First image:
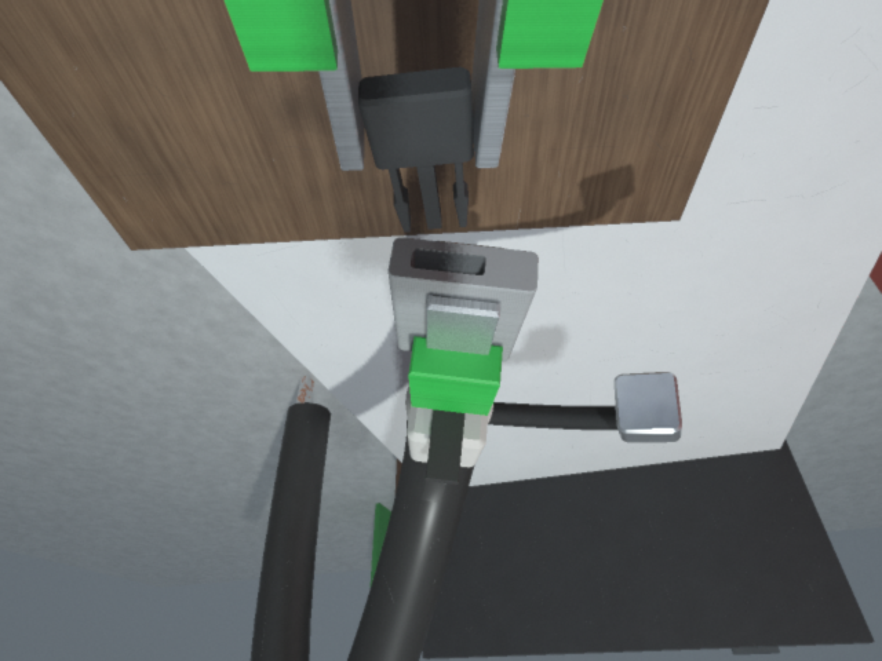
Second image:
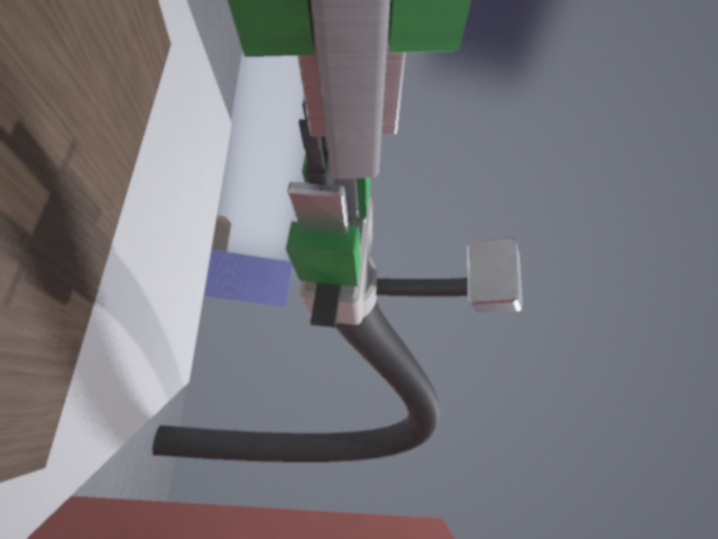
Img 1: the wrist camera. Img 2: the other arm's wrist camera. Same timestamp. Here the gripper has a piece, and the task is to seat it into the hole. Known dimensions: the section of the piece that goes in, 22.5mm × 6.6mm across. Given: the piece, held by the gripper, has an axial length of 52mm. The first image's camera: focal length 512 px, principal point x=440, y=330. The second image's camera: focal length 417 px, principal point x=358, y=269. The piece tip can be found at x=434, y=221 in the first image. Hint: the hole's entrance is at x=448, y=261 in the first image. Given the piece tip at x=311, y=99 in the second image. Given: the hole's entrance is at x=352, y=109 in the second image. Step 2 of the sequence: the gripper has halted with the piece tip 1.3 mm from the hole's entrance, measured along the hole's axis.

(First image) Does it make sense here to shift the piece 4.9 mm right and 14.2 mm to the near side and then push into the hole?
No. Swing the piece's tail end 6° right, pivoting on its leading end. Twist it 9° clockwise, as seen from its tail end. Then make that move, and slide it straight in.
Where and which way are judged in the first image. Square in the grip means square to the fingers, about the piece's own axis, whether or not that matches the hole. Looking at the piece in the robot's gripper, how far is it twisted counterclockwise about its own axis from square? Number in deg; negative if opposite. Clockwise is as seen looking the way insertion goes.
0
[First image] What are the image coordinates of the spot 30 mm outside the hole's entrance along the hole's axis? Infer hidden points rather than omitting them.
x=452, y=199
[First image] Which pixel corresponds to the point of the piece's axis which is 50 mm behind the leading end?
x=414, y=90
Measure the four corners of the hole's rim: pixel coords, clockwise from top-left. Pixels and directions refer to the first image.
x=412, y=247, x=486, y=255, x=484, y=276, x=409, y=267
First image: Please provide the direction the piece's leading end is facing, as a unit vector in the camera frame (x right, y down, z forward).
[0.08, 0.42, 0.90]
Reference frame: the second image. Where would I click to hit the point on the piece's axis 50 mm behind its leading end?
x=324, y=172
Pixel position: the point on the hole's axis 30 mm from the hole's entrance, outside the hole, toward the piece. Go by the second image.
x=353, y=163
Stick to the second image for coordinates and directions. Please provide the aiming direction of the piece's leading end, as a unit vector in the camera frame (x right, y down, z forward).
[-0.01, -0.28, -0.96]
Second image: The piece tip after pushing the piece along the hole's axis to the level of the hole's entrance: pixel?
x=311, y=97
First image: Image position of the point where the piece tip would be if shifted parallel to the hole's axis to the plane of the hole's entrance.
x=434, y=223
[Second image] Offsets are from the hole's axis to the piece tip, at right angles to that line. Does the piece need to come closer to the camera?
Yes.
